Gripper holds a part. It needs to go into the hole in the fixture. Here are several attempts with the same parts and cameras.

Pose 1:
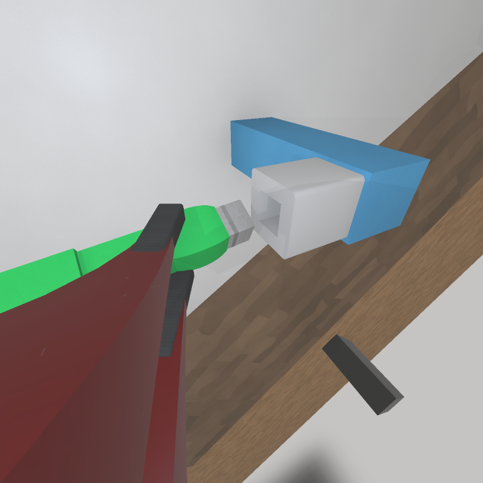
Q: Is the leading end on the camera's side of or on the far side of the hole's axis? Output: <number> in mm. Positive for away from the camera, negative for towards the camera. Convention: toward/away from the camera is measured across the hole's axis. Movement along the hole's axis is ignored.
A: 6.1

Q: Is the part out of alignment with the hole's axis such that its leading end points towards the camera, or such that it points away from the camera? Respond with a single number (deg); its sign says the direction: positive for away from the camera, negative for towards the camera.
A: -4

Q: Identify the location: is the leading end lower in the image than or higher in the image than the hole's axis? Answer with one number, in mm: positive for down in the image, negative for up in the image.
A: 0.3

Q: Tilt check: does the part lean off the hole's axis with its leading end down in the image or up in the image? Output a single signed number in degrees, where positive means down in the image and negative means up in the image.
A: -5

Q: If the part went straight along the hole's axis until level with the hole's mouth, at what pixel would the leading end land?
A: [260, 216]

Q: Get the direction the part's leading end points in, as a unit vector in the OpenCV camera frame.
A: [0.88, -0.36, 0.30]

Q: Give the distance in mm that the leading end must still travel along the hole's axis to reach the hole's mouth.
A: 6.2 mm

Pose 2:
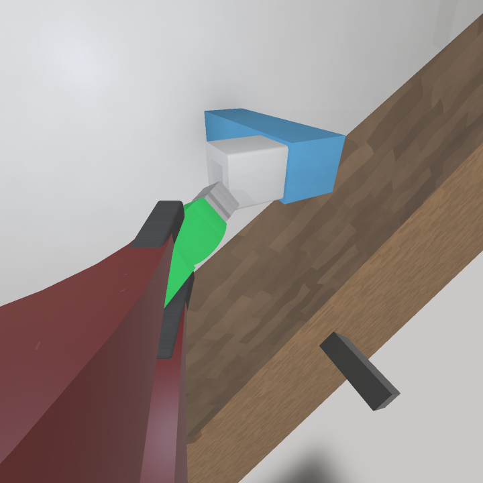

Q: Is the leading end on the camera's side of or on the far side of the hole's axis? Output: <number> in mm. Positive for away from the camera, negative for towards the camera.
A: -17.7

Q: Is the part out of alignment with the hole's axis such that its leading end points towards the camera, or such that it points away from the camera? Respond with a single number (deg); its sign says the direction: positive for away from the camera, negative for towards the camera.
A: 19

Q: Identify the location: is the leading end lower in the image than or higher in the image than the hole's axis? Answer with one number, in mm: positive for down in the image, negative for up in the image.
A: 7.5

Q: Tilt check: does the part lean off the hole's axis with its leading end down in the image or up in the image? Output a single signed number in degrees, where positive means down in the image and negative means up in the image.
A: -30

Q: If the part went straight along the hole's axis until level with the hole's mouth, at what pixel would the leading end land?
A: [237, 192]

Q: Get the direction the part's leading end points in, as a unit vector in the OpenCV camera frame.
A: [0.52, -0.73, 0.43]

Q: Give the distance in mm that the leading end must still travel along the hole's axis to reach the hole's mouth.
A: 6.1 mm

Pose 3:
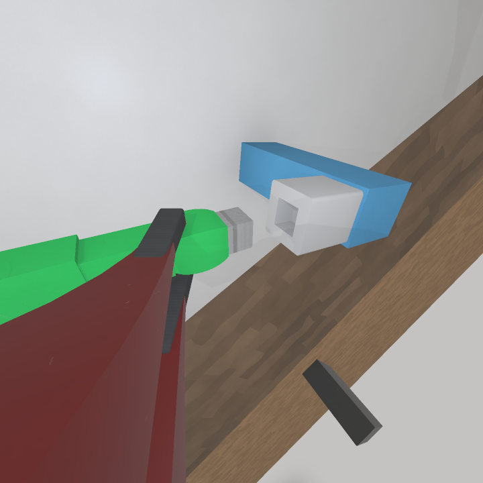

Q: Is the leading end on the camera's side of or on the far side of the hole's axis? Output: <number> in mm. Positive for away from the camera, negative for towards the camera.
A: -2.5

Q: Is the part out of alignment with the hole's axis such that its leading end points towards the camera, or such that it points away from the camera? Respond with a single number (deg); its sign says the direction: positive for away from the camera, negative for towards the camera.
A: -5

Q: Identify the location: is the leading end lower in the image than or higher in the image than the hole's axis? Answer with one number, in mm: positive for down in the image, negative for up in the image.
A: 0.9

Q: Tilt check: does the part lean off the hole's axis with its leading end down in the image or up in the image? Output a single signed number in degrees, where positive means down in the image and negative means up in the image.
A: -5

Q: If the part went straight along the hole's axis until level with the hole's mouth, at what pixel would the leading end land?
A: [289, 218]

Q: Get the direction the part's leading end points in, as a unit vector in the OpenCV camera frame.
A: [0.89, -0.27, 0.37]

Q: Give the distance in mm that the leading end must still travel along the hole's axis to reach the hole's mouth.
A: 20.0 mm

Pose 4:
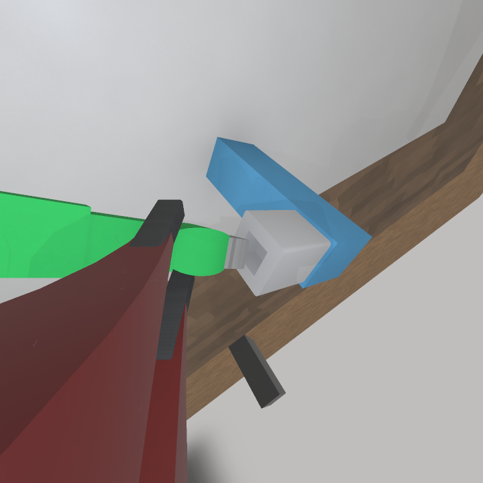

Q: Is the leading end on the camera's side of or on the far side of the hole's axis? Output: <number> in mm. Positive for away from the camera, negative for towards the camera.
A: 4.0

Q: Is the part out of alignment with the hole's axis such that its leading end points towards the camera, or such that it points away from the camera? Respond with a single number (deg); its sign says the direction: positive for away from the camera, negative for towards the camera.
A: 2

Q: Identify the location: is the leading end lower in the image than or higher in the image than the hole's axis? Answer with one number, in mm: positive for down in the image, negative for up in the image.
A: -1.4

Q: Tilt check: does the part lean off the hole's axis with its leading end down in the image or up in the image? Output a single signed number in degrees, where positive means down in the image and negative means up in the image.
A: 10

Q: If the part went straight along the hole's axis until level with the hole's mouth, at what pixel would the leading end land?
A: [244, 250]

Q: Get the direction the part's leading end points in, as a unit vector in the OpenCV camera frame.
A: [0.77, 0.09, 0.63]

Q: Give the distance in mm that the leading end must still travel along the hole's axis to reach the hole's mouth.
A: 3.0 mm

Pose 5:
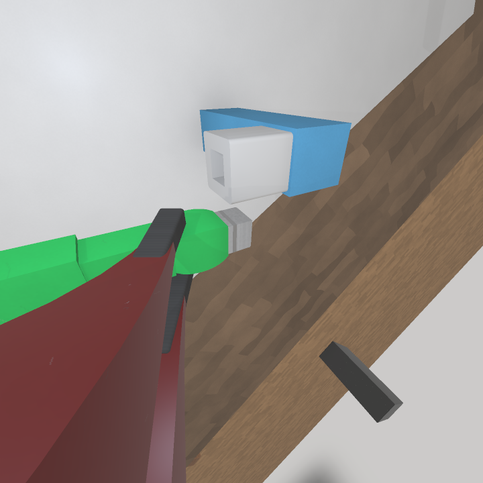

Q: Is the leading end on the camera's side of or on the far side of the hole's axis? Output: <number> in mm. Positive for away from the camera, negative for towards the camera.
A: -14.9

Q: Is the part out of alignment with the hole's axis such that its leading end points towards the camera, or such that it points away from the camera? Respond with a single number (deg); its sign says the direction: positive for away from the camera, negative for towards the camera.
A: 1

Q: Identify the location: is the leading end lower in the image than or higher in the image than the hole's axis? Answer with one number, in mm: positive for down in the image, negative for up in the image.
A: 23.6

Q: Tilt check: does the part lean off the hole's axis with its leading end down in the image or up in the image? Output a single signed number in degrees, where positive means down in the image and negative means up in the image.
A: 0

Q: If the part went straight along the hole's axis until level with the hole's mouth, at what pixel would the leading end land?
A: [246, 225]

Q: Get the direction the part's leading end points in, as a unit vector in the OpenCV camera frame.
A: [0.86, -0.27, 0.43]

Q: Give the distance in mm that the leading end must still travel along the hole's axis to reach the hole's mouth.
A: 1.0 mm

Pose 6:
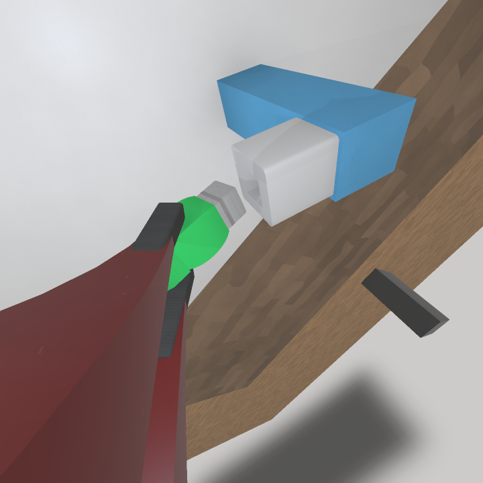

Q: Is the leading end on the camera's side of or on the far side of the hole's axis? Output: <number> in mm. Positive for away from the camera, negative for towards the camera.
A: -2.2

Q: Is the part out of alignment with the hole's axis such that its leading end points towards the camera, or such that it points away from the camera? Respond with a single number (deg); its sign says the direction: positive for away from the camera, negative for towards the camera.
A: 10

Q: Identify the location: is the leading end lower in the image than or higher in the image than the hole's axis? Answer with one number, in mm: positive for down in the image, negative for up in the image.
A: -0.1

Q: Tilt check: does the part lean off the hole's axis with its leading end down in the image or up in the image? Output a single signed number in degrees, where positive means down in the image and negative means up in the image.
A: -15

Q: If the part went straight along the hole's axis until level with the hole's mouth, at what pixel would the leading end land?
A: [253, 185]

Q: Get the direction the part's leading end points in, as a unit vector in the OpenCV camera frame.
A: [0.68, -0.68, 0.28]

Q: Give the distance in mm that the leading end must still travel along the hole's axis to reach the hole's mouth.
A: 8.8 mm

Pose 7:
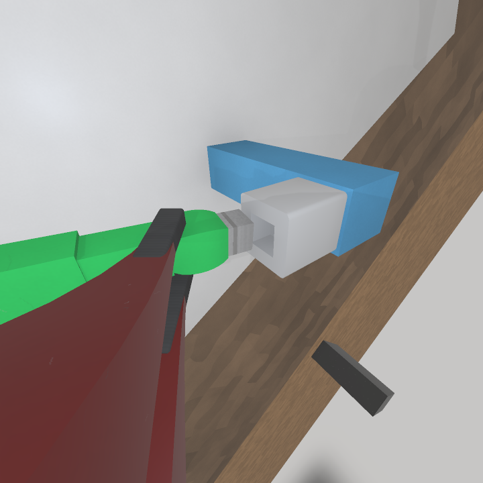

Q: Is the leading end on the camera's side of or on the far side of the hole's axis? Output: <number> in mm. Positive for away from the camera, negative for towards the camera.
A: 4.6

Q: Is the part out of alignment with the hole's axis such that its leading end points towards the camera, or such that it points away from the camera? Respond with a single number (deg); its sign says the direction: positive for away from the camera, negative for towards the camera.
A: -6

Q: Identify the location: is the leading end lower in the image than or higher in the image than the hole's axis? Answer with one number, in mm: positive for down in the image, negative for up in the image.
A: -3.9

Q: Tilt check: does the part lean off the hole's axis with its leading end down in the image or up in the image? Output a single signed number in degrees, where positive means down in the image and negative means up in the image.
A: 7

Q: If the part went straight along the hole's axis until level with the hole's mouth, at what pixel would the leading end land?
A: [251, 227]

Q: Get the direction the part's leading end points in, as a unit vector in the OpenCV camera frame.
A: [0.90, -0.23, 0.37]

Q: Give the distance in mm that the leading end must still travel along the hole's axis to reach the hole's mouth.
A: 2.2 mm

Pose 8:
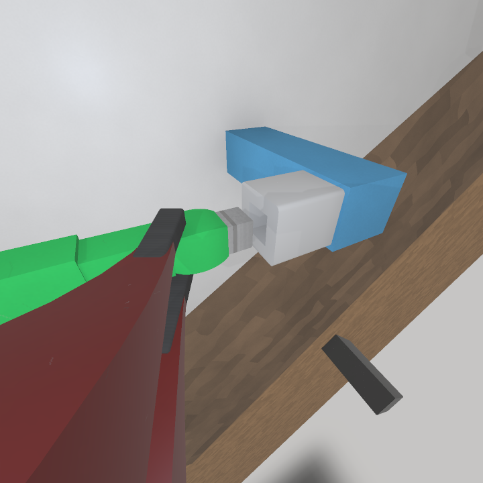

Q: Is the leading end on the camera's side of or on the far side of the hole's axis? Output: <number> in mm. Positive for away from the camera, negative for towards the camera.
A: 0.0

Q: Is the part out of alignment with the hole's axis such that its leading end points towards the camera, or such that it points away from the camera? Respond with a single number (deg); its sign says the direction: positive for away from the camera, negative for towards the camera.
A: 0

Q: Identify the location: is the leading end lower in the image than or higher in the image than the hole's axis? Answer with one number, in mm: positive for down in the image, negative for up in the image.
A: 0.0

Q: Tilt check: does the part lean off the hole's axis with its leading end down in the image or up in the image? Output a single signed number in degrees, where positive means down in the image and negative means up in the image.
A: 0

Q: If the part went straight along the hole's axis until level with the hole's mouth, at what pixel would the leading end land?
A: [257, 223]

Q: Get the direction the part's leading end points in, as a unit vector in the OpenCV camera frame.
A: [0.89, -0.27, 0.37]

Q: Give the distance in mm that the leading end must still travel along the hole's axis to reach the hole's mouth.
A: 4.7 mm
